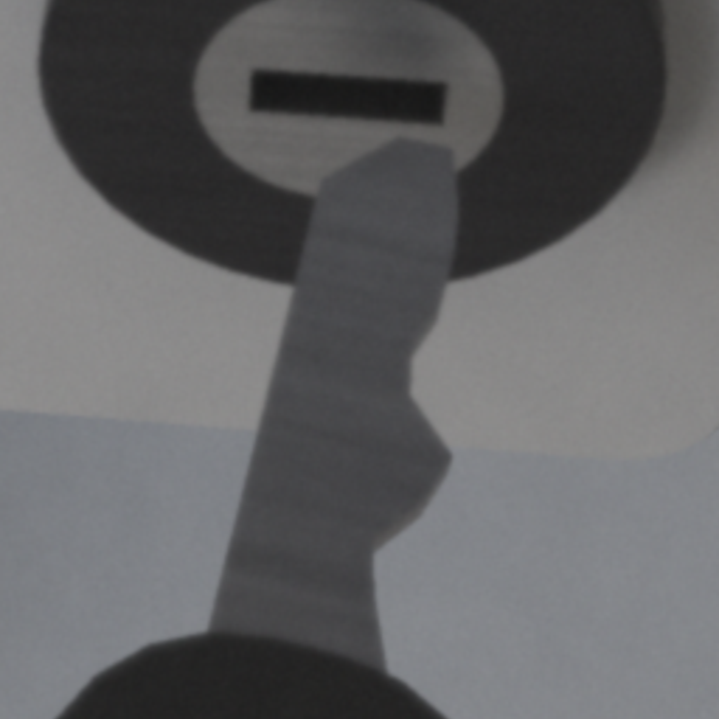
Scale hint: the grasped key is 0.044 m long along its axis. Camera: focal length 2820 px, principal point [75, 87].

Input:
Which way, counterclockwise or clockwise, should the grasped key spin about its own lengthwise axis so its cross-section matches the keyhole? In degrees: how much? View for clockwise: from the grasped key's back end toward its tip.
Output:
Counterclockwise, 1.7 degrees

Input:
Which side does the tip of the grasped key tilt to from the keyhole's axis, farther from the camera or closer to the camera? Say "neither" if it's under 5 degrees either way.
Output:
Closer
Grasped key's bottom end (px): [424, 152]
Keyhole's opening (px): [347, 96]
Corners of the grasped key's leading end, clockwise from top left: [398, 136], [453, 148], [448, 169], [395, 156]
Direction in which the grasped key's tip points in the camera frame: [0.26, -0.87, 0.43]
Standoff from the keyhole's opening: 3.3 mm
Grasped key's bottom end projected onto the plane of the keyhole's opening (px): [425, 100]
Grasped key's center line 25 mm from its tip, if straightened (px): [414, 612]
